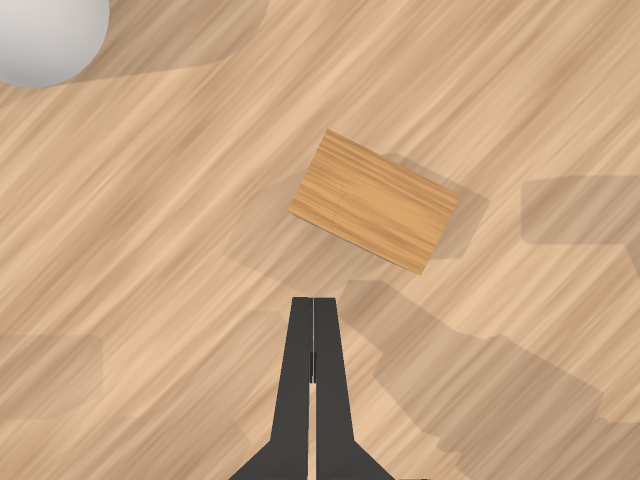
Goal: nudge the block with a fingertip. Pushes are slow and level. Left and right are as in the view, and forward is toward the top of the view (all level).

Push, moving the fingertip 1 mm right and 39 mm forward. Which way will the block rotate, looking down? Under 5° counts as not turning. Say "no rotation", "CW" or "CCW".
CW
